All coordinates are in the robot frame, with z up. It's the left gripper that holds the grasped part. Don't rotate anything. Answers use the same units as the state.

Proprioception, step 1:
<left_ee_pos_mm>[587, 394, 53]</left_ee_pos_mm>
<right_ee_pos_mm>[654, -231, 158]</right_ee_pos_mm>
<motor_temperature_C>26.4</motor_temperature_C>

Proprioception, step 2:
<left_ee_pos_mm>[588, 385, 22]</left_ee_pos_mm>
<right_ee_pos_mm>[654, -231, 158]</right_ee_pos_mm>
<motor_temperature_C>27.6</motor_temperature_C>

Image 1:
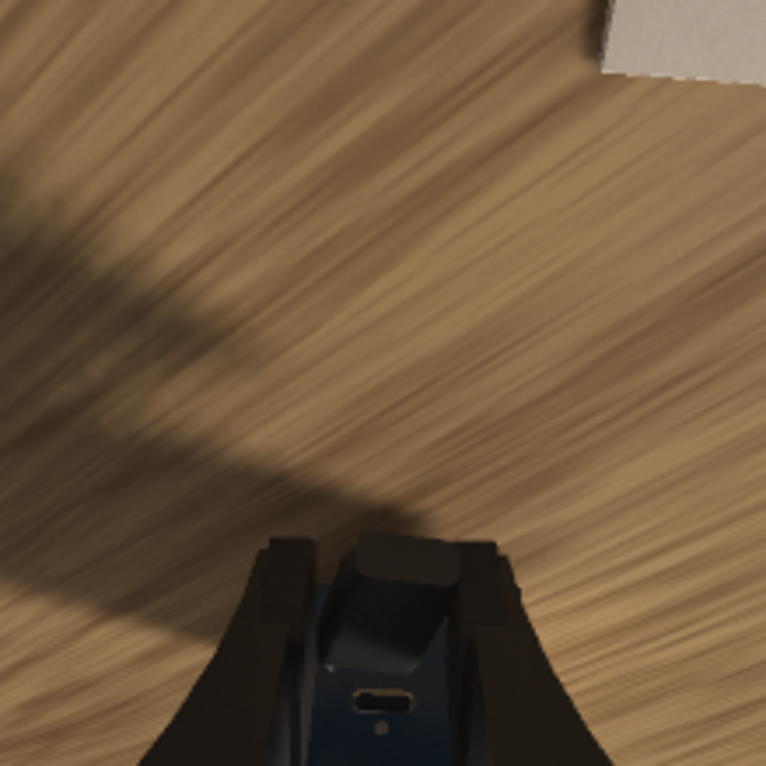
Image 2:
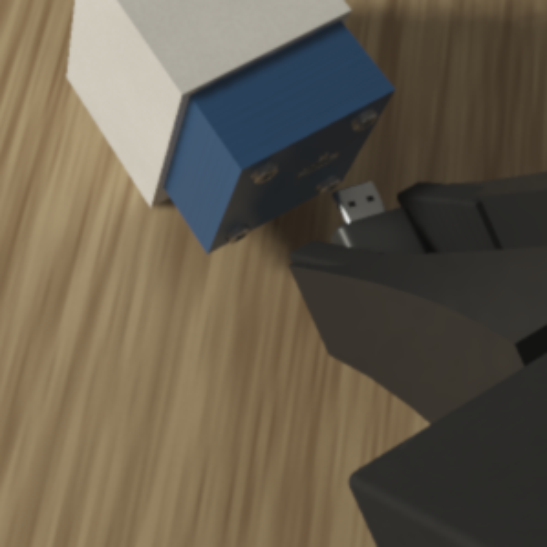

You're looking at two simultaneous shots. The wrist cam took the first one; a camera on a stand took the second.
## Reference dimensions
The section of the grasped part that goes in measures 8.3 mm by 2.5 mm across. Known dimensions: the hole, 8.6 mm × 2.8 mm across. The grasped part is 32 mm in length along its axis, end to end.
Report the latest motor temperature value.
27.6 C
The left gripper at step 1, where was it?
[587, 394, 53]
